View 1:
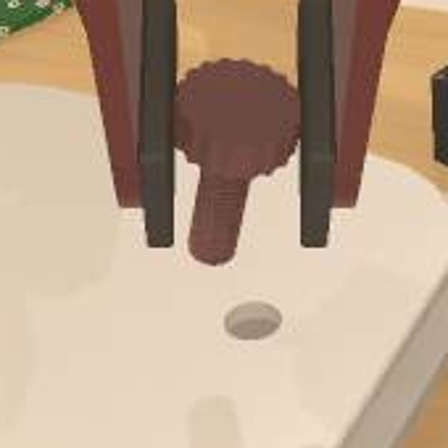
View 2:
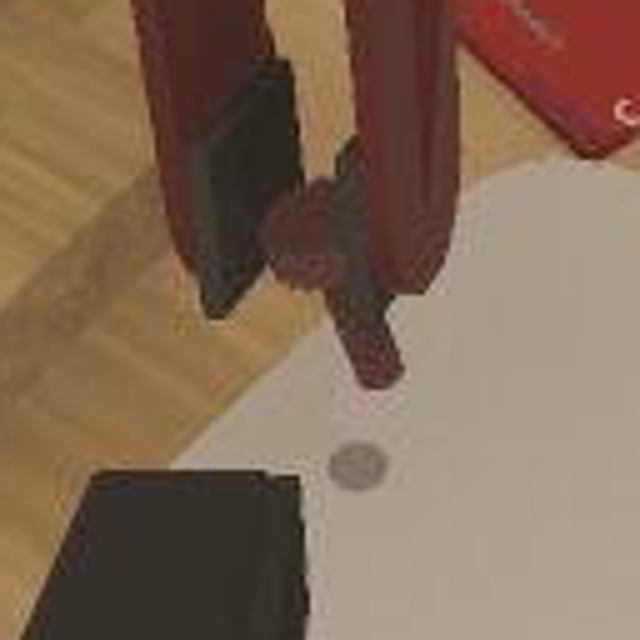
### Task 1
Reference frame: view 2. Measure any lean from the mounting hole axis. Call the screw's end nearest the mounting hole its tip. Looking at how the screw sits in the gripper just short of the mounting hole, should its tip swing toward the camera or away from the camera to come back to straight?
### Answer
Its tip should swing 14.5° away from the camera.
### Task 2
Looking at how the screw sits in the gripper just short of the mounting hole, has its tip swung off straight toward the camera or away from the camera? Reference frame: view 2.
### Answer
Its tip has swung 14.5° toward the camera.
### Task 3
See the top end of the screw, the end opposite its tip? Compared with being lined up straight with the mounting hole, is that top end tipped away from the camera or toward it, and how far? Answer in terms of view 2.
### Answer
Away from the camera, 14.5 degrees.
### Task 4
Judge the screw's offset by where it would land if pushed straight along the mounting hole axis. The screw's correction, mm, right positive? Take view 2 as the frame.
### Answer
-3.9 mm
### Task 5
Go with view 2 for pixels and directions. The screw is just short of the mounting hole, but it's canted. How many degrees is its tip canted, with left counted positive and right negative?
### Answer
-9.2°
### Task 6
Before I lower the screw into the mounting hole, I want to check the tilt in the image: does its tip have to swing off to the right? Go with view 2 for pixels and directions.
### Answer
No
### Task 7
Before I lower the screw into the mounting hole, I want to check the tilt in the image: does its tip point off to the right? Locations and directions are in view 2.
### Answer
Yes
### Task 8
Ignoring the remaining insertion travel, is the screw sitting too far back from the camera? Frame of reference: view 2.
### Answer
Yes.
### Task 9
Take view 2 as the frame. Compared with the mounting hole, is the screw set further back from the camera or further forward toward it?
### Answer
Further back
